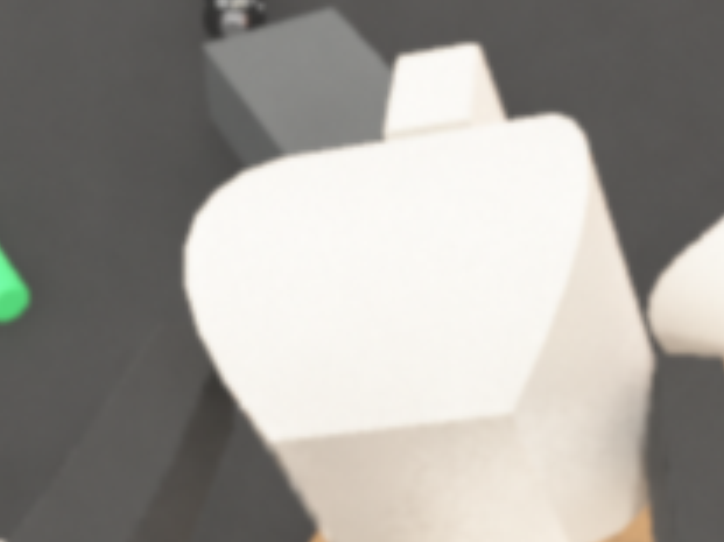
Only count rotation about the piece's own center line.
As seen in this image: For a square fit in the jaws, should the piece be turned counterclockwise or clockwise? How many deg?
clockwise, 17 deg
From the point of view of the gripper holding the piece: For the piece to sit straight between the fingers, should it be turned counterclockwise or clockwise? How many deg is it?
clockwise, 17 deg
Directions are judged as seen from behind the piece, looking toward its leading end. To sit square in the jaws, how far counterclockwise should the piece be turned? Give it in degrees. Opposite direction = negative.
-17
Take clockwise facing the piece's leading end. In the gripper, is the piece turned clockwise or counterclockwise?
clockwise
